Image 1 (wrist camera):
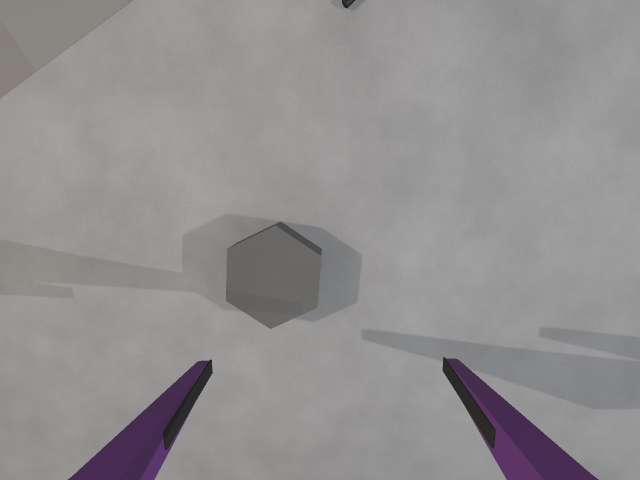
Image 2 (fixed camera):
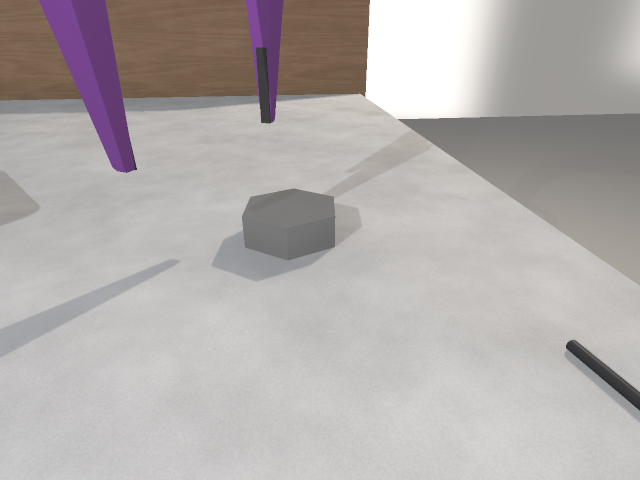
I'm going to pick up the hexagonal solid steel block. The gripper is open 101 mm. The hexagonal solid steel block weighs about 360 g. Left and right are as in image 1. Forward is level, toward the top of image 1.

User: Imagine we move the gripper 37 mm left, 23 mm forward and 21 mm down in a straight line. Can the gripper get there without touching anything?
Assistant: Yes.
